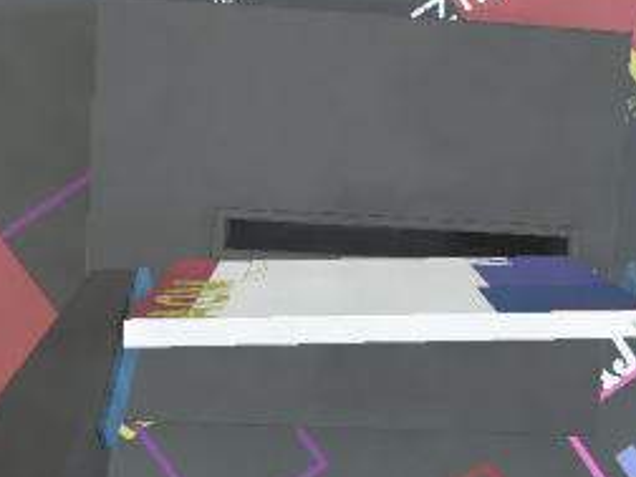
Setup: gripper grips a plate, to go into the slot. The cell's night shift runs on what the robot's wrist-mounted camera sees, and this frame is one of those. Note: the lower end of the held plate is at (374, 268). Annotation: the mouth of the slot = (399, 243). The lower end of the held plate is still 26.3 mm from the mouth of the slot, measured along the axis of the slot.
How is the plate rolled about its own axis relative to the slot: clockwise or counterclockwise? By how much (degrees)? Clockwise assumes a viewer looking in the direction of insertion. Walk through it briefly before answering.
Across its leading end, its midline runs from (175, 271) to (568, 265)
Matched to the slot, that would run from (175, 257) to (568, 278)
So it's rolled about 4° counterclockwise
So: 4° counterclockwise
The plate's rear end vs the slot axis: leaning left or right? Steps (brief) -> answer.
Leading end at (374, 268)
30 mm back along its center line: (388, 309)
If it were straight, that would be at (394, 315)
The difference has a component of 6.2 px left
At about 7.67 px/mm, that's 6.2 / 7.67 = 0.8 mm
Its rear end leans asin(0.8 / 30) = 2° that way, so its leading end points right
So: Left
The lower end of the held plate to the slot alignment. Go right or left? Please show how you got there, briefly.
Leading end at (374, 268), slot at (399, 243)
Gap along the axis ≈ 26.3 mm
Pushed straight in, it lands at (362, 240)
Its miss has a component of 37.0 px left
Scale that way ≈ 5.24 px/mm
Offset = 37.0 / 5.24 = 7.1 mm
So: Right
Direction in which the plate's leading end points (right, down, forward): [-0.06, -0.06, 1.00]
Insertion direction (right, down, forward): [-0.09, -0.09, 0.99]
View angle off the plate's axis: 11°
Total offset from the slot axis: 7.1 mm
